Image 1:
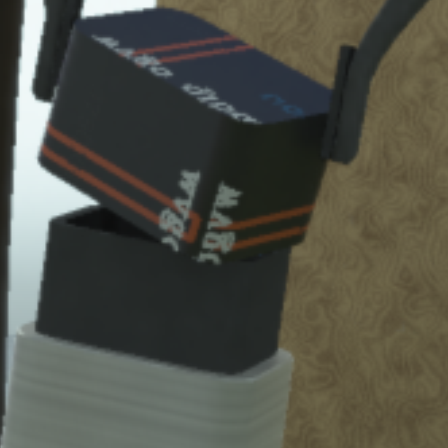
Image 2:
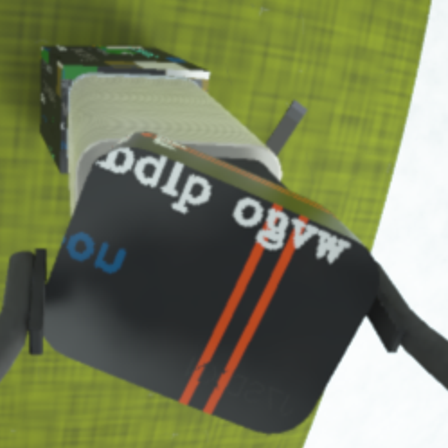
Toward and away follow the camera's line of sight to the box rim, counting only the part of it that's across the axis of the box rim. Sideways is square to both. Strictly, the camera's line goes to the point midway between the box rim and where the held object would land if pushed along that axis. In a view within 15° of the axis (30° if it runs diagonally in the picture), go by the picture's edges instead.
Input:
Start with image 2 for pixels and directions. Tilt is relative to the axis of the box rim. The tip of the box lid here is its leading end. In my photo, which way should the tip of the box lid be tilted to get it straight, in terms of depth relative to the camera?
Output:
Toward the camera
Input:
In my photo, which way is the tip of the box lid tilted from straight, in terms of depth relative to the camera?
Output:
Away from the camera
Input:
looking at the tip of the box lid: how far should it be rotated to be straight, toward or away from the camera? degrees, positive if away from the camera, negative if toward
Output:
-13.5°
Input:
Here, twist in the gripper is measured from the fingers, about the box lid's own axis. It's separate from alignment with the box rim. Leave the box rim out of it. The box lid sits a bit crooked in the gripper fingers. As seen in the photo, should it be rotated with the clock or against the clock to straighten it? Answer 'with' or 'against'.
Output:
against
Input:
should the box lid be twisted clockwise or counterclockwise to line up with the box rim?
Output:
counterclockwise
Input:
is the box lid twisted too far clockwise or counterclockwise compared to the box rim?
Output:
clockwise
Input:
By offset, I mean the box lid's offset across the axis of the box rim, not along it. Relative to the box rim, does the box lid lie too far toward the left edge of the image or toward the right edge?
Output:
It lies too far toward the right edge.
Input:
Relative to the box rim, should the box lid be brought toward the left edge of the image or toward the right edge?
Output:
It should be brought toward the left edge.
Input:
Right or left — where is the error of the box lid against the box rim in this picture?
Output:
Right
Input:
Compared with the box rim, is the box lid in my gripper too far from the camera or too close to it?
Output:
It's too close to the camera.
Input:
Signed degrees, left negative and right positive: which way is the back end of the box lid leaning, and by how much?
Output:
-5.6°
